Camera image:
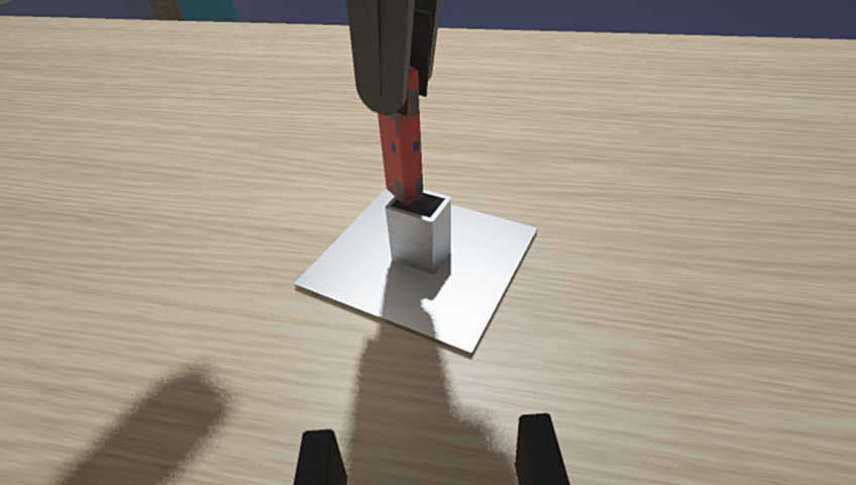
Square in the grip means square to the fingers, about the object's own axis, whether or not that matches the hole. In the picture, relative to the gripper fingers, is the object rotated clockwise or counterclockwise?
It's rotated clockwise.

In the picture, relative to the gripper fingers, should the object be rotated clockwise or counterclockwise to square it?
It should be rotated counterclockwise.

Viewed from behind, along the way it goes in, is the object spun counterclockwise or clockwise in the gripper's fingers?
clockwise

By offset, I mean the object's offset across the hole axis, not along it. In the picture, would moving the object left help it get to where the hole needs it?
No

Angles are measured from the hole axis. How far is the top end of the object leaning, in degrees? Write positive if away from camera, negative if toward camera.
-4.6°

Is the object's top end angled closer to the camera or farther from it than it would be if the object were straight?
It's angled closer to the camera.

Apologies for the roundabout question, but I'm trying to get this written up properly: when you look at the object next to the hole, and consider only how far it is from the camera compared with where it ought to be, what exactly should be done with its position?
Move it closer to the camera

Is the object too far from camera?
Yes

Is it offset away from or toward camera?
Away

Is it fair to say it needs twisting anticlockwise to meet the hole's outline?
Yes

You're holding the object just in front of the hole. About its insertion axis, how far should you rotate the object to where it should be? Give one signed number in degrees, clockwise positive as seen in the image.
-25.7°

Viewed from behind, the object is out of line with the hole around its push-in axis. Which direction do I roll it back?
Counterclockwise
